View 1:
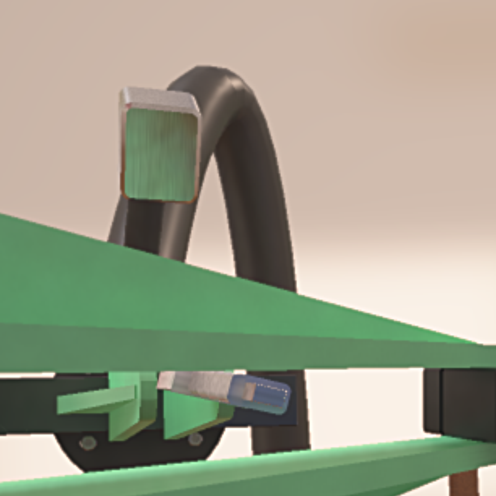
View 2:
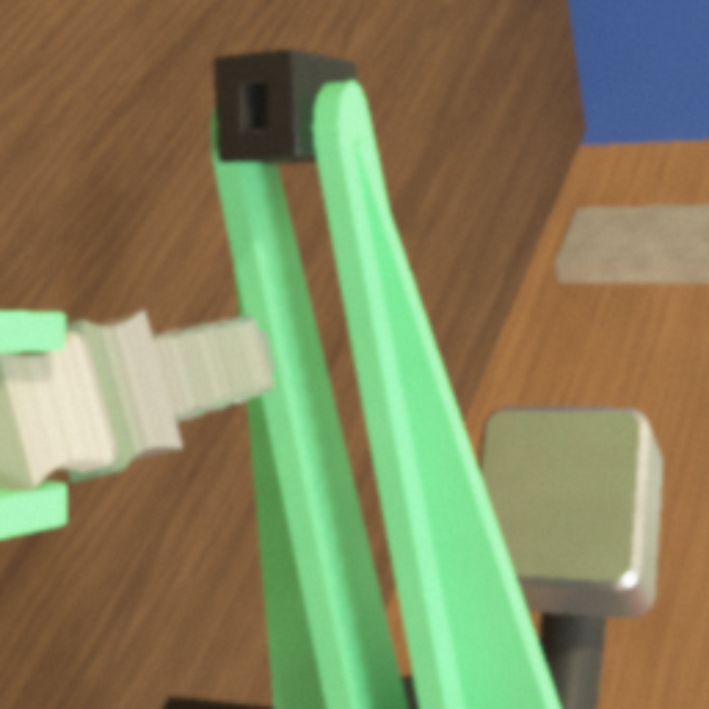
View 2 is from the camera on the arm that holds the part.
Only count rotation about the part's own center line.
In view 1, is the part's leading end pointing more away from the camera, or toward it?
Toward
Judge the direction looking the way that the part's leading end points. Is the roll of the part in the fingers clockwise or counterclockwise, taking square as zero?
Counterclockwise
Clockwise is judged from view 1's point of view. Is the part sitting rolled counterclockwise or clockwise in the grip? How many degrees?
14.1 degrees clockwise
